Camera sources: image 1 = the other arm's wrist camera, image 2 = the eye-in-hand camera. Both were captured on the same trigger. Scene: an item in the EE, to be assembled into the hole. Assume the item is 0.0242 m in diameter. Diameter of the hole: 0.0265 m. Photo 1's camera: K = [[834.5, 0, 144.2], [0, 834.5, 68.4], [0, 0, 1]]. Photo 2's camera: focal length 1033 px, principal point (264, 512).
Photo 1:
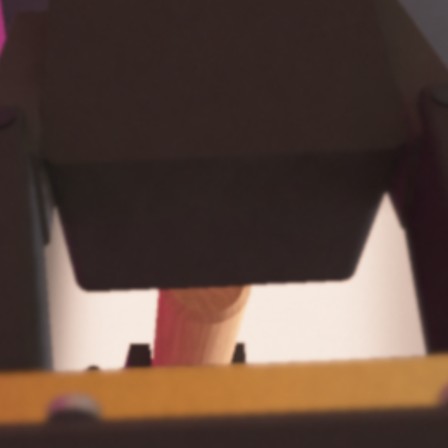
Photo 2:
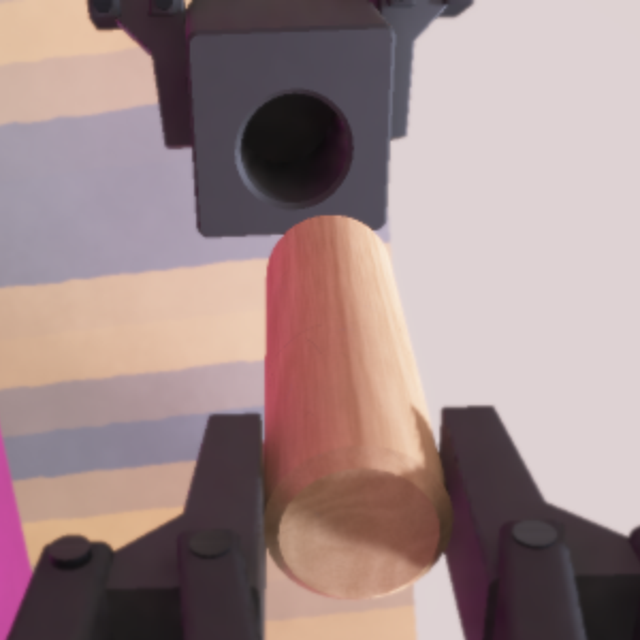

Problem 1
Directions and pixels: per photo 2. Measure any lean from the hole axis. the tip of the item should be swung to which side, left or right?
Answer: left
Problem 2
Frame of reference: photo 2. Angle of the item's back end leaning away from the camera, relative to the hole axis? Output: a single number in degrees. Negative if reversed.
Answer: -1
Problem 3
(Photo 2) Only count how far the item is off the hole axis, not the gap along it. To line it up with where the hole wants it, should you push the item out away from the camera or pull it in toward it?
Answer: Pull in
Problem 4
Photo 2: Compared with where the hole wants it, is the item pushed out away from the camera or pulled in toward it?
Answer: Pushed out
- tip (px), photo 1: (206, 275)
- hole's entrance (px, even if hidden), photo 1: (208, 151)
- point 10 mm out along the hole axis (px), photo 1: (207, 178)
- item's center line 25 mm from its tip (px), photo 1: (198, 313)
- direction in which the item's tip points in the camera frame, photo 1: [0.02, -0.62, -0.78]
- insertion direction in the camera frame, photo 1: [-0.04, -0.61, -0.79]
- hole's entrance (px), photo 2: (294, 151)
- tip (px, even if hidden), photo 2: (328, 272)
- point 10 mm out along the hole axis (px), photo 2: (298, 163)
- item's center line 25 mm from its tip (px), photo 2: (334, 327)
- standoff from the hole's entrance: 66.7 mm
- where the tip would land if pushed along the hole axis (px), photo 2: (298, 168)
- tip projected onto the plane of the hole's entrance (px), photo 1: (211, 132)
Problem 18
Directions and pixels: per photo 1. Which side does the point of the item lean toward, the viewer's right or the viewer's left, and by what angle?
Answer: The viewer's right, 4°
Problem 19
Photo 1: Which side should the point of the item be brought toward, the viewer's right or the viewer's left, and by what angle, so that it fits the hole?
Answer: The viewer's left, 4°
